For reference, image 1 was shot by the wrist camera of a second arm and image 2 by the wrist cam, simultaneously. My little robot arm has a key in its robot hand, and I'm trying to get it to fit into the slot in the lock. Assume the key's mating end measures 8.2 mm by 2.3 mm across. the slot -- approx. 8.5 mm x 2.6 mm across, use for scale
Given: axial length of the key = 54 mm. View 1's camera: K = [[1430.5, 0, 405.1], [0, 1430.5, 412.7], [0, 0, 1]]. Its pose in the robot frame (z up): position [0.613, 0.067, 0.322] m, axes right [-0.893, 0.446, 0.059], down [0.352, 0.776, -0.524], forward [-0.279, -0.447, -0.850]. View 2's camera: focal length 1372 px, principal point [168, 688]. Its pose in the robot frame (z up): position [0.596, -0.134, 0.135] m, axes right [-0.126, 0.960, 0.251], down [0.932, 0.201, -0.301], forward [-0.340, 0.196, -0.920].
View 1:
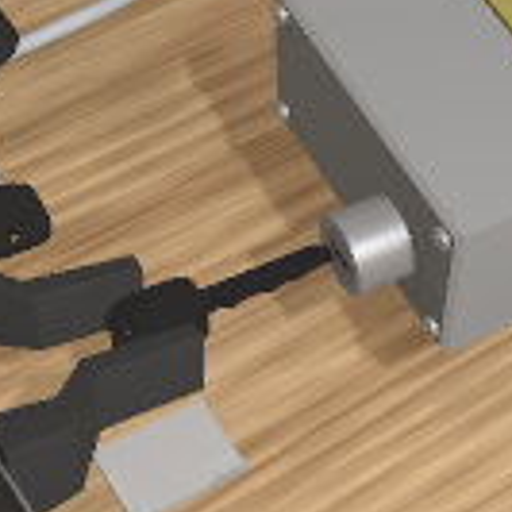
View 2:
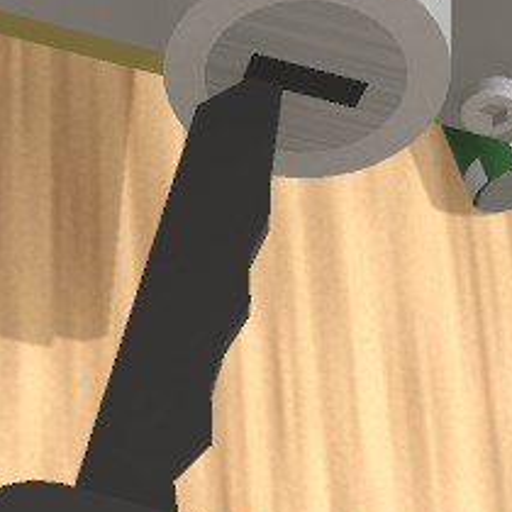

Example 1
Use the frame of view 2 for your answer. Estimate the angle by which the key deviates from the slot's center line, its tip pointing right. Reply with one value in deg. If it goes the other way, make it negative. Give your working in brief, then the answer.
Tip at [265, 91]
30 mm back along its center line: [141, 485]
If it were straight, that would be at [241, 469]
The difference has a component of 103.6 px left
At about 15.25 px/mm, that's 103.6 / 15.25 = 6.8 mm
Its rear end leans asin(6.8 / 30) = 13° that way, so its tip points right
Answer: 13
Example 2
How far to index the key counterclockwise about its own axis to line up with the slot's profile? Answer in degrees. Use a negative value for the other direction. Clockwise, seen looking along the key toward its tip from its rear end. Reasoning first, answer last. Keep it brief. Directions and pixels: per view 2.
Across its tip, its midline runs from [248, 86] to [282, 95]
Matched to the slot, that would run from [249, 84] to [281, 98]
So it's rolled about 15° counterclockwise
Answer: -15
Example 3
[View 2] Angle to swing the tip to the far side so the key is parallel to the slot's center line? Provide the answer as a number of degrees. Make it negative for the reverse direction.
10
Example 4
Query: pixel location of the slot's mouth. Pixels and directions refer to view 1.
[339, 256]
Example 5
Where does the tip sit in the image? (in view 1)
[331, 252]
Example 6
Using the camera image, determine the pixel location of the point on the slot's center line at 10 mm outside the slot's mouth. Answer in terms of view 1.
[300, 272]
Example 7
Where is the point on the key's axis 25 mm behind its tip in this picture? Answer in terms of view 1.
[231, 293]
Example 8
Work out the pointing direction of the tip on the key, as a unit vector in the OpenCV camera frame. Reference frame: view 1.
[0.93, -0.37, 0.02]
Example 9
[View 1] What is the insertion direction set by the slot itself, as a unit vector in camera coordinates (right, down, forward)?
[0.87, -0.39, 0.30]
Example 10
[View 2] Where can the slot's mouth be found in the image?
[305, 80]
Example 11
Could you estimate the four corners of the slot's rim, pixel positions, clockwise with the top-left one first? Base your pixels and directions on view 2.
[253, 52], [369, 82], [355, 108], [241, 79]
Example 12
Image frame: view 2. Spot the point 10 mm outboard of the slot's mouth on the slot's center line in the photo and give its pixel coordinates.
[299, 198]
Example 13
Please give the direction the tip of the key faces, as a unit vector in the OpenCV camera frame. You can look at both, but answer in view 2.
[0.29, -0.95, 0.14]
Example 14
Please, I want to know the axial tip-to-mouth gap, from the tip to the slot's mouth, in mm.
0.6
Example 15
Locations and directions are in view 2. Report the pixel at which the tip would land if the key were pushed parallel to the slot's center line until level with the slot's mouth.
[265, 84]
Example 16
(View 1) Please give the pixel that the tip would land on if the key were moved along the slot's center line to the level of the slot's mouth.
[334, 251]
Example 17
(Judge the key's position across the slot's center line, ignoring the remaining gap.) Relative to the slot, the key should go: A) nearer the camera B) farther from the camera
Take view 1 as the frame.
A
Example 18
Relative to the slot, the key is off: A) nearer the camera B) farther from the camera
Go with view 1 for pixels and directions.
B
